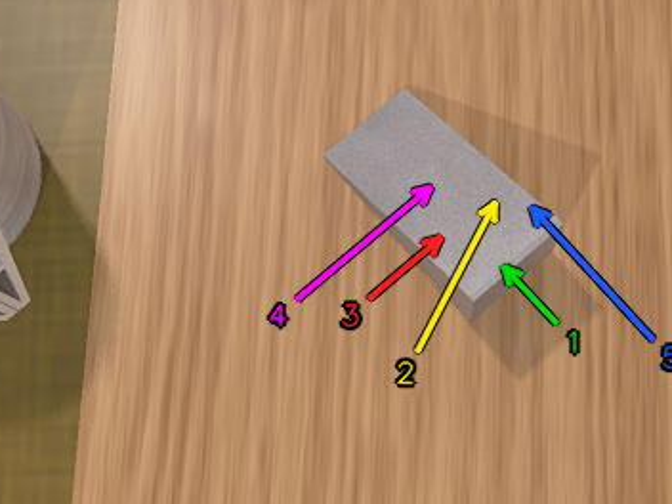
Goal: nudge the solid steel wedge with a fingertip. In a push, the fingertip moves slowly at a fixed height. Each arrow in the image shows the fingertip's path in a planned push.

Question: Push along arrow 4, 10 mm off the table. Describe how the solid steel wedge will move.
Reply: It slides, and turns clockwise by about 25° (seen from above).
